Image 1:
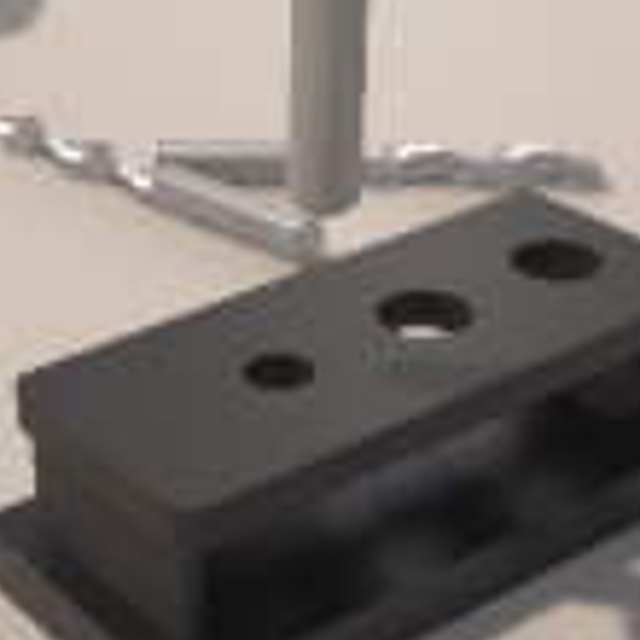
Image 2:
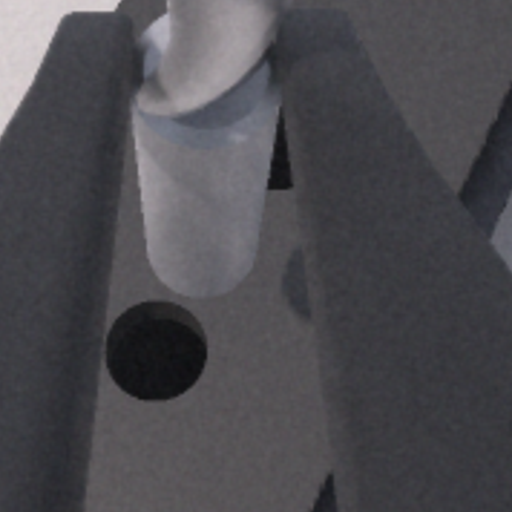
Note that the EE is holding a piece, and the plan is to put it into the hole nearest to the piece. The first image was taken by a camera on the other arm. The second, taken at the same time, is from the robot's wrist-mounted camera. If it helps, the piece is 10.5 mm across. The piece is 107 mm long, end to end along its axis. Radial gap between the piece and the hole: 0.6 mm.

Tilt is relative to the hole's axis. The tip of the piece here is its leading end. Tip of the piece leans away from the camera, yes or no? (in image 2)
Yes
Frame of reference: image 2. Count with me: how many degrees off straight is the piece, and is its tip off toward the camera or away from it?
5 degrees, away from the camera.
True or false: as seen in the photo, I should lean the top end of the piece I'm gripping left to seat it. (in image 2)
True
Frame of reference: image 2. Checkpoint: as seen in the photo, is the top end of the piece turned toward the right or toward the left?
right
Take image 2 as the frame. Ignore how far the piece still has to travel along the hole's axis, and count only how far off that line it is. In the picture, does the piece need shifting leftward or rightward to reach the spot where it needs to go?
It needs shifting leftward.
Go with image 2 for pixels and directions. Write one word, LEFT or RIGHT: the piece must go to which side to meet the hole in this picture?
LEFT
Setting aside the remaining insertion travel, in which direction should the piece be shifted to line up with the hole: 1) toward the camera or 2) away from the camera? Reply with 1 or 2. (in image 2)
1
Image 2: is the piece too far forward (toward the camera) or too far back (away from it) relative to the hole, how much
too far back, 1.1 mm
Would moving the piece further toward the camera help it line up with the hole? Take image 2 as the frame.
Yes
